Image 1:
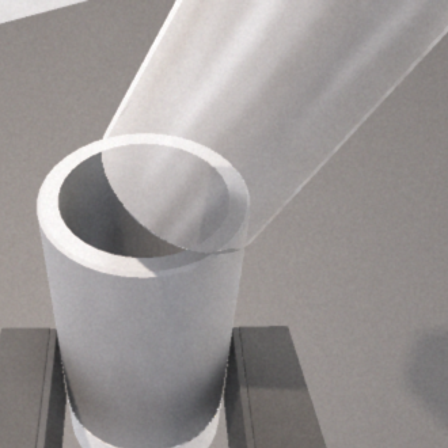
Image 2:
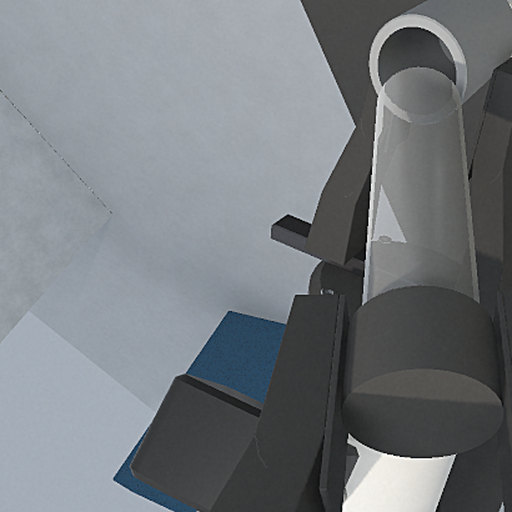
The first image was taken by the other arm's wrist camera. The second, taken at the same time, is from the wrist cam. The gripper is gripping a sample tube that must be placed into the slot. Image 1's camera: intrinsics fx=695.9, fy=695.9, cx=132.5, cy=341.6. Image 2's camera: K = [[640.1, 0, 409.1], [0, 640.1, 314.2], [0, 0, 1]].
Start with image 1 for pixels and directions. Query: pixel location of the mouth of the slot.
(143, 196)
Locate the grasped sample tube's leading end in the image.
(181, 184)
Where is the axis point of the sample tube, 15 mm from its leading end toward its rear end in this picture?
(265, 68)
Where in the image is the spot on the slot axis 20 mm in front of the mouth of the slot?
(142, 18)
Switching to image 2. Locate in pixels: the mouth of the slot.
(416, 72)
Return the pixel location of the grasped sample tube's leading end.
(419, 104)
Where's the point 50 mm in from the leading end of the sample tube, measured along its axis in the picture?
(420, 265)
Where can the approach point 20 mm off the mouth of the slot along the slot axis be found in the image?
(374, 102)
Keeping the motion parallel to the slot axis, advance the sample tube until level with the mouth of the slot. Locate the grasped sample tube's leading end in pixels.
(428, 97)
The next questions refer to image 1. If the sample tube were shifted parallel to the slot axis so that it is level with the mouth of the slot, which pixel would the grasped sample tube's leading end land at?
(179, 223)
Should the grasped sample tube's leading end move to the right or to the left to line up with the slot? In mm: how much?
Left, 4.0 mm
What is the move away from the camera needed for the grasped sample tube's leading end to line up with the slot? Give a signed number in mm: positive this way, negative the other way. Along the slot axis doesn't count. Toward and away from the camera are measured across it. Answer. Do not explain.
4.2
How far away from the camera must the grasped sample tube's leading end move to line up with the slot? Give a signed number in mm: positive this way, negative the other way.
4.2
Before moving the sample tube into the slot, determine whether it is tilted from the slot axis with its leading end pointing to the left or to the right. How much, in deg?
Left, 25°
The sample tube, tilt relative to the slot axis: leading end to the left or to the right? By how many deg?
Left, 25°
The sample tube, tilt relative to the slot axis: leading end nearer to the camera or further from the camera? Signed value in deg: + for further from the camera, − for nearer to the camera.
6
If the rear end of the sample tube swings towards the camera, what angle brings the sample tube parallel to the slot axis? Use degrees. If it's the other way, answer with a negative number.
-6
